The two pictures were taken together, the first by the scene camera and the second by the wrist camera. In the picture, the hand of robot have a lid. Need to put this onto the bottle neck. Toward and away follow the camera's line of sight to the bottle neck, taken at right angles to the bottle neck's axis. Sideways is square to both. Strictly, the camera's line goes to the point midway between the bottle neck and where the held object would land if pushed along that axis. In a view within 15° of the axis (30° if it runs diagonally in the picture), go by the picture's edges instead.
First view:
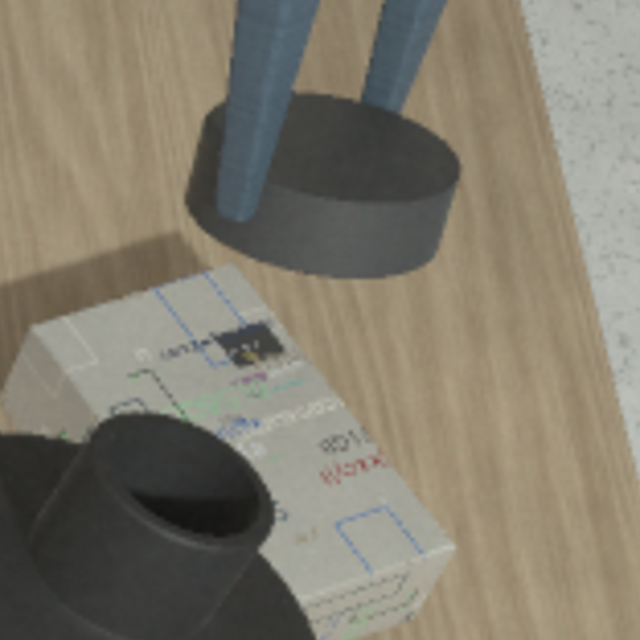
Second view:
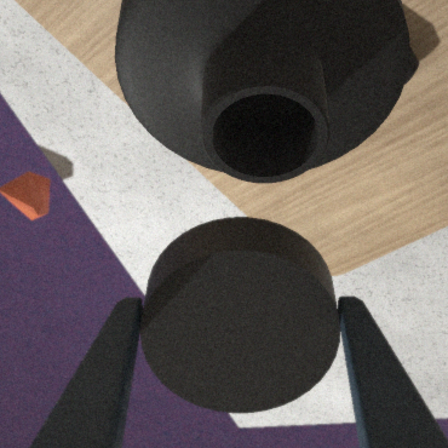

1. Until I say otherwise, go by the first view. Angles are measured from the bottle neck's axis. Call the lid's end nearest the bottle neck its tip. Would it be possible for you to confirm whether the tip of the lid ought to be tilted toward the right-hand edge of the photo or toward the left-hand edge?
It ought to be tilted toward the left-hand edge.
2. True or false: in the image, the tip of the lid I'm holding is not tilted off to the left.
True
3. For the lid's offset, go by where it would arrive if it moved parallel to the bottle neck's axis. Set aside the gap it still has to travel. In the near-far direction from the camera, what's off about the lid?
It's too near the camera.
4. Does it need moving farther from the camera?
Yes.
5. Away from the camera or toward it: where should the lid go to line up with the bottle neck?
Away from it
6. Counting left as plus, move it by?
-5.0 mm
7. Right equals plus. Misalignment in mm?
-5.0 mm
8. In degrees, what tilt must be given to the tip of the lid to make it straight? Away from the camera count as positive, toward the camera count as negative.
+4°
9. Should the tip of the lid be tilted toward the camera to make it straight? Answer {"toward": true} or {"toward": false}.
{"toward": false}
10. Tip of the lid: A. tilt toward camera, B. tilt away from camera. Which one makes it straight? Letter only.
B
